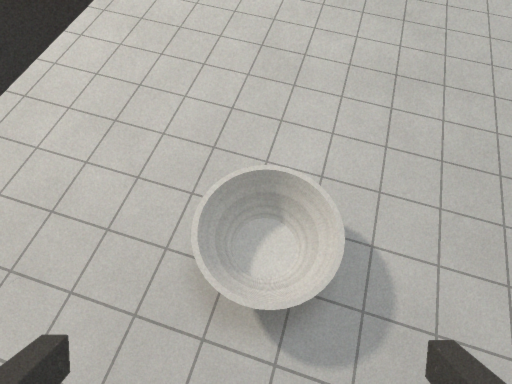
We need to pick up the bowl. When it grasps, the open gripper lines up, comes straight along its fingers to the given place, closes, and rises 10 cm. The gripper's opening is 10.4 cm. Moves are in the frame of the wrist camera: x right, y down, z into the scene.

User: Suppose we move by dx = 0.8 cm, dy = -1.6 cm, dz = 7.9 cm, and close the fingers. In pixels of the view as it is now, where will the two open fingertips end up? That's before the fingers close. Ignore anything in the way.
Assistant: (171, 248) and (362, 252)

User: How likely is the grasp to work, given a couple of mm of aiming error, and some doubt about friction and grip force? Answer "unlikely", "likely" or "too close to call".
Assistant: too close to call

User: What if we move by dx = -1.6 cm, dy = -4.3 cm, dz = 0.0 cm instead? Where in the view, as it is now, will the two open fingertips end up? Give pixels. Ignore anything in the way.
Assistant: (14, 206) and (372, 212)

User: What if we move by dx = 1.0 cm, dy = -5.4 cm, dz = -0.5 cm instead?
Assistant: (92, 166) and (472, 174)

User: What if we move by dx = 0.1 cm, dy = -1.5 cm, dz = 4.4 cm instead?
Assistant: (132, 266) and (373, 271)

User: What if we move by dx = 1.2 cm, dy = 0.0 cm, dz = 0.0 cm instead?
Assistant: (110, 354) and (467, 359)
